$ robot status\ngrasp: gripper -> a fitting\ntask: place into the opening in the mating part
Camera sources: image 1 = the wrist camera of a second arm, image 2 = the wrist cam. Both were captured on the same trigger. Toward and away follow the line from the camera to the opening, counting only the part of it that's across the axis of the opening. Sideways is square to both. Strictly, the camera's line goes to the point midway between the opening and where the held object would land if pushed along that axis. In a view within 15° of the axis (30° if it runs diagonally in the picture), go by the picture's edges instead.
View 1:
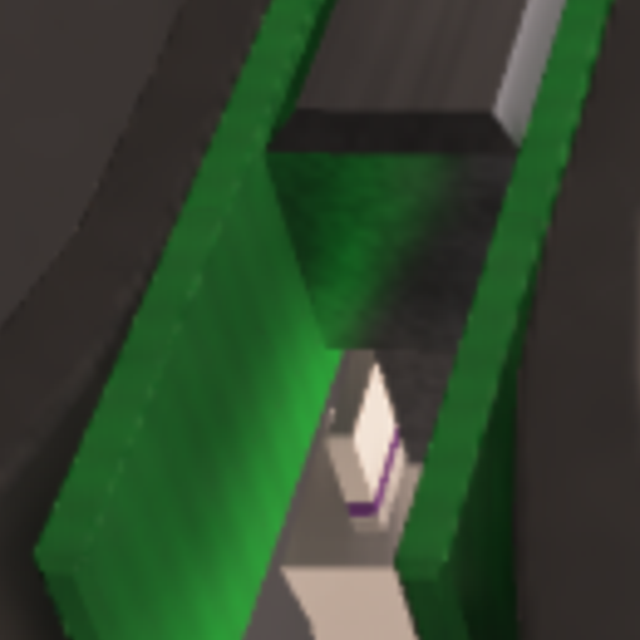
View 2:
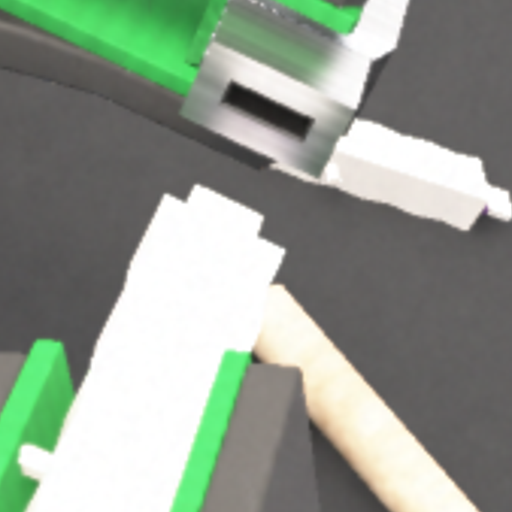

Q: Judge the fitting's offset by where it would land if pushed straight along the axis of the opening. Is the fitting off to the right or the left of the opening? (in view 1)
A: It's off to the left.
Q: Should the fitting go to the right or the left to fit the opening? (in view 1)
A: It should go to the right.
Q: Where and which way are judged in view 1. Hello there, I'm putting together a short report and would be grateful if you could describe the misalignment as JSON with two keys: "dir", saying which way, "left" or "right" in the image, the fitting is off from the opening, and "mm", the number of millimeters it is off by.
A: {"dir": "left", "mm": 8}
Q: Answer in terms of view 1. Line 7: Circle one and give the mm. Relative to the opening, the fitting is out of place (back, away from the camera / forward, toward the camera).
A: Back, away from the camera, 4 mm
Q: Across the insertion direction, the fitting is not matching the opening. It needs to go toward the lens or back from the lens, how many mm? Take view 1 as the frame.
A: Toward the lens, 4 mm.
